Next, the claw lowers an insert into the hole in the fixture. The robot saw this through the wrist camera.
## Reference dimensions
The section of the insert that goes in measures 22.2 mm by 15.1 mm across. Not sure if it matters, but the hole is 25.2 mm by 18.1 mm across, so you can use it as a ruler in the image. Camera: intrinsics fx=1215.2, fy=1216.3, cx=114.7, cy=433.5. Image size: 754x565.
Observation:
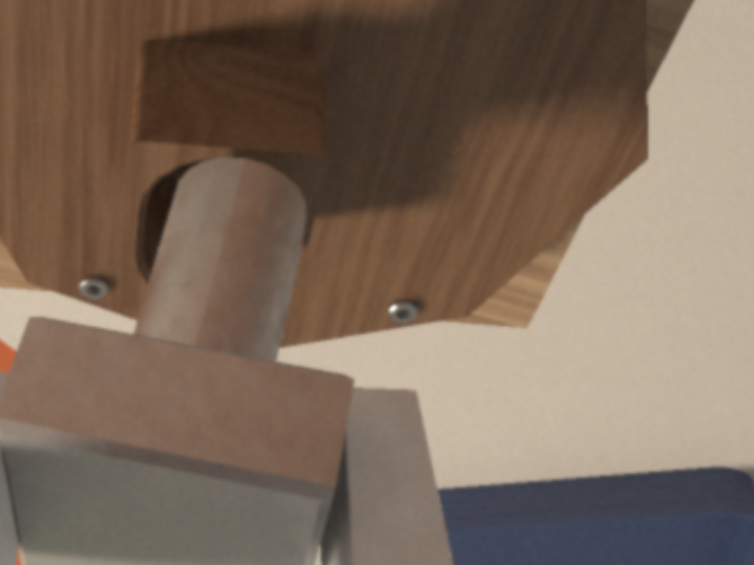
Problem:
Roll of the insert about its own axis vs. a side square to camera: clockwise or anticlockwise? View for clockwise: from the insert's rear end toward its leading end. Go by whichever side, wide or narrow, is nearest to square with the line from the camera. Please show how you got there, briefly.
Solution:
Across its leading end, its midline runs from (187, 210) to (294, 229)
Square to the camera, that would run from (187, 206) to (293, 233)
So it's rolled about 6° anticlockwise
Answer: Anticlockwise
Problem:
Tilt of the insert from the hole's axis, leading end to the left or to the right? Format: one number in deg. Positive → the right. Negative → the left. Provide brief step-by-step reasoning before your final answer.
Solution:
Leading end at (240, 220)
30 mm back along its center line: (185, 431)
If it were straight, that would be at (237, 432)
The difference has a component of 52.4 px to the left
At about 9.68 px/mm, that's 52.4 / 9.68 = 5.4 mm
Its rear end leans asin(5.4 / 30) = 10° that way, so its leading end points to the right
Answer: 10
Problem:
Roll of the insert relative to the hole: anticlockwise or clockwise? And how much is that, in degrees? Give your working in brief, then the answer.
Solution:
Across its leading end, its midline runs from (187, 210) to (294, 229)
Matched to the hole, that would run from (187, 208) to (293, 231)
So it's rolled about 3° anticlockwise
Answer: Anticlockwise, 3°
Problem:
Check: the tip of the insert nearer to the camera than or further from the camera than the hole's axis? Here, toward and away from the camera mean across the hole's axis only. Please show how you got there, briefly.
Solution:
Leading end at (240, 220), hole at (216, 238)
Gap along the axis ≈ 4.9 mm
Pushed straight in, it lands at (240, 189)
Its miss has a component of 49.0 px nearer to the camera
Scale that way ≈ 5.82 px/mm
Offset = 49.0 / 5.82 = 8.4 mm
Answer: Nearer
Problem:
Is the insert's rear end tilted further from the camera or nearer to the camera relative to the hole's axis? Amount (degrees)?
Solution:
Further, 1°
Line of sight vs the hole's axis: 47°
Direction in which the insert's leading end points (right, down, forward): [0.24, -0.82, 0.51]
